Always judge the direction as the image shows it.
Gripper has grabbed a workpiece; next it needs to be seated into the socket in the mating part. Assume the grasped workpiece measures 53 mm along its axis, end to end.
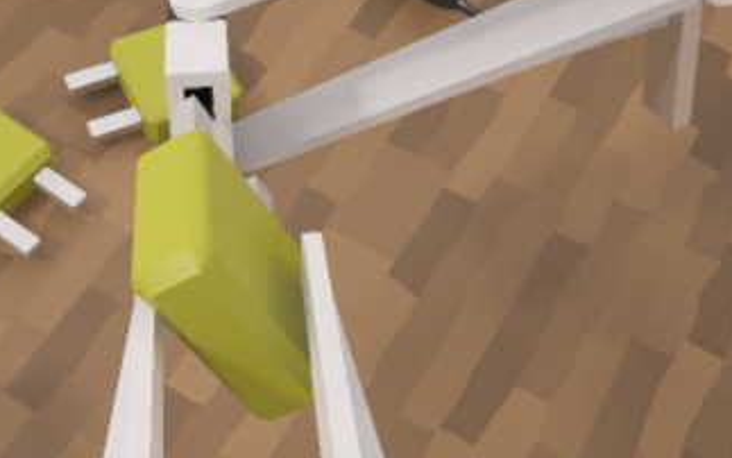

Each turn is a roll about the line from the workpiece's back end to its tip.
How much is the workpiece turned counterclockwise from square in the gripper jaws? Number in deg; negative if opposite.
30
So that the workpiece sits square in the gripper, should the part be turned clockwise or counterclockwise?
Clockwise
